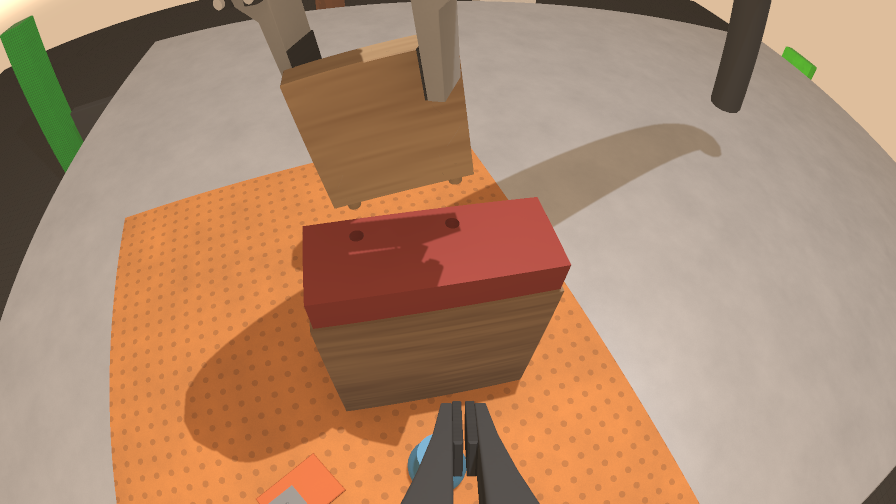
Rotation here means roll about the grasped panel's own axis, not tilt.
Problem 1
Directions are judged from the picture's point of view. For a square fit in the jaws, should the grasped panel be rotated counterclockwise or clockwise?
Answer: Clockwise
